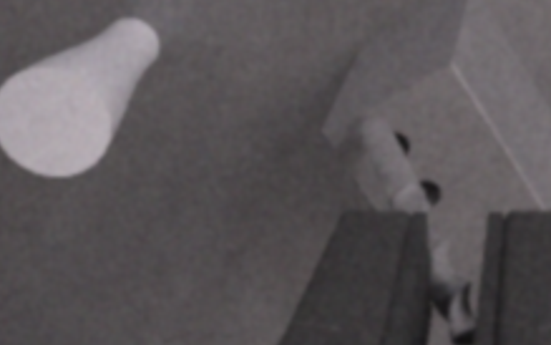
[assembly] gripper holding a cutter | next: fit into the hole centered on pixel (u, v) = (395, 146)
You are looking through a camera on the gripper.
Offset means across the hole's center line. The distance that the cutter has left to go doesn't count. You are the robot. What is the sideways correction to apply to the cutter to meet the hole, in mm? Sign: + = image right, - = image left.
+4 mm
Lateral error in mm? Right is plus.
-4 mm
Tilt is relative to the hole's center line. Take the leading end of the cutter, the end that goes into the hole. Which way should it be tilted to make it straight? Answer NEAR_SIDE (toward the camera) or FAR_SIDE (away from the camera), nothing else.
NEAR_SIDE
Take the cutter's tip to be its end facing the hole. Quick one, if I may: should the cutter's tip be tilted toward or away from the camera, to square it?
Toward
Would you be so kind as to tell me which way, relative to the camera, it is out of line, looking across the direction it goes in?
Toward the camera
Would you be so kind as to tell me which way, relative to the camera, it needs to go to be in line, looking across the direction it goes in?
Away from the camera
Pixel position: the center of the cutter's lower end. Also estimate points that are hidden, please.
(374, 131)
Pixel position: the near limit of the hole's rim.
(399, 132)
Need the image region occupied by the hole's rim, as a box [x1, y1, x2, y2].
[379, 132, 410, 160]
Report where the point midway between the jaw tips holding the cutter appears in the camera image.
(460, 264)
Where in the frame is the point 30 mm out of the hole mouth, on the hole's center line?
(366, 234)
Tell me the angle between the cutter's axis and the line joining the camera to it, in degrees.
19°
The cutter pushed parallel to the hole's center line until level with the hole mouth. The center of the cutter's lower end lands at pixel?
(381, 112)
